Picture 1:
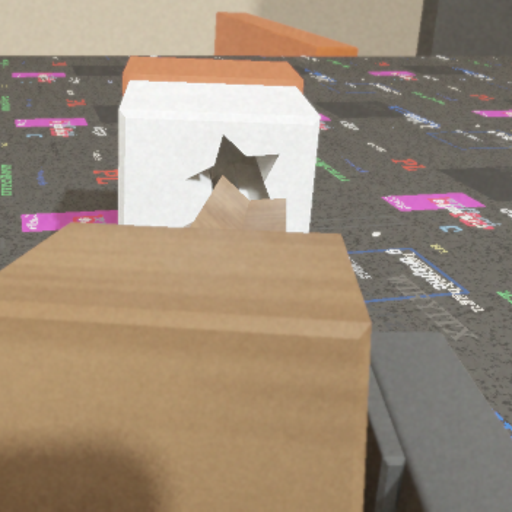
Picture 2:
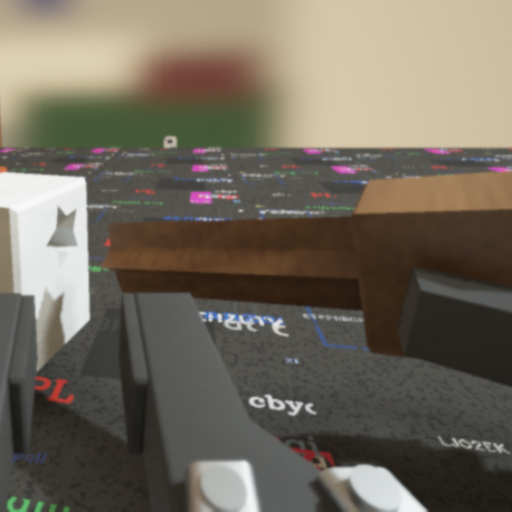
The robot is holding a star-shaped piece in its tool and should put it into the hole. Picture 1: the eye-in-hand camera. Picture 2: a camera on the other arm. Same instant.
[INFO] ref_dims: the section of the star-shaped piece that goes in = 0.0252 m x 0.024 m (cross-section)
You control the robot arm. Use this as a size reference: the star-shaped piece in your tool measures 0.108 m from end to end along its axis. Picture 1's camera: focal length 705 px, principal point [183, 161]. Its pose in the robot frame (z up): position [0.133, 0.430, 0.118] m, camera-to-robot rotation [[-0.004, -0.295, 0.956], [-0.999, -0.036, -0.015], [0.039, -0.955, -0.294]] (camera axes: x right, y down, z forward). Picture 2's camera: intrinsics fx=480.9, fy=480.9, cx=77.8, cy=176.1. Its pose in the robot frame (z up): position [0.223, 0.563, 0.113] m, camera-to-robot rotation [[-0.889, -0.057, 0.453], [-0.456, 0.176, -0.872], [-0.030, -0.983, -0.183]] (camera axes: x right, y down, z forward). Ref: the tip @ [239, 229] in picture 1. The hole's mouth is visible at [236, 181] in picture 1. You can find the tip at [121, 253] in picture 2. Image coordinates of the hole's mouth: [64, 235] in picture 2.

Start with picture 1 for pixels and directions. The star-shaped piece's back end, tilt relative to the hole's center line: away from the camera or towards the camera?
towards

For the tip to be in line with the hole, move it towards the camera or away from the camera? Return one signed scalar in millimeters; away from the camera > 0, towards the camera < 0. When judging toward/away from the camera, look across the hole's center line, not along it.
-3.6

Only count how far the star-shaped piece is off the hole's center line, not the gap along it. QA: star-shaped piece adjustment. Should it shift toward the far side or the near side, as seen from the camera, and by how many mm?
Near side, 3.6 mm

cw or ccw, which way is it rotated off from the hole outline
ccw

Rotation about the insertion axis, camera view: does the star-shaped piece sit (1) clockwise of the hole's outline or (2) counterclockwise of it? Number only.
2

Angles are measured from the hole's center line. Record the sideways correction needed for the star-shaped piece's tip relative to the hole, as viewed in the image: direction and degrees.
Left, 6°

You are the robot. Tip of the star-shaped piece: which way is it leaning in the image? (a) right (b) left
a
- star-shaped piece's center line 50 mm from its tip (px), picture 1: [219, 295]
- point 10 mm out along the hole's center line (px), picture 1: [239, 194]
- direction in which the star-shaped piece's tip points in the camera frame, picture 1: [0.14, -0.12, 0.98]
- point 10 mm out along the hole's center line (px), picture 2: [88, 238]
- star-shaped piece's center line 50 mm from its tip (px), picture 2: [267, 256]
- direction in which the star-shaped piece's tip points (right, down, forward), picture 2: [-0.79, 0.08, 0.61]
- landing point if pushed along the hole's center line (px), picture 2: [63, 245]
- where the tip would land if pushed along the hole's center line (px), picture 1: [232, 195]
